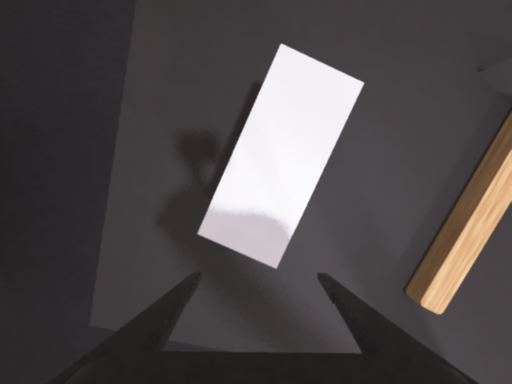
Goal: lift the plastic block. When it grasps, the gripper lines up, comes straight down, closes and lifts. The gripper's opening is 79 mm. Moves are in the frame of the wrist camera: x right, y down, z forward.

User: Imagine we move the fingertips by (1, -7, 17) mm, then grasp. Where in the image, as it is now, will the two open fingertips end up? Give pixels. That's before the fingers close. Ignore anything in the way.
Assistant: (209, 256) and (313, 258)

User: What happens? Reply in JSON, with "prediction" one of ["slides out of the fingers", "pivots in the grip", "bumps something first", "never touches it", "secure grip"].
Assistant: {"prediction": "slides out of the fingers"}

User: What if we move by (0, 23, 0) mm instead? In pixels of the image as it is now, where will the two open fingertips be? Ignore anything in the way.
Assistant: (202, 307) and (317, 308)

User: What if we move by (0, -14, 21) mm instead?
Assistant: (209, 245) and (309, 246)
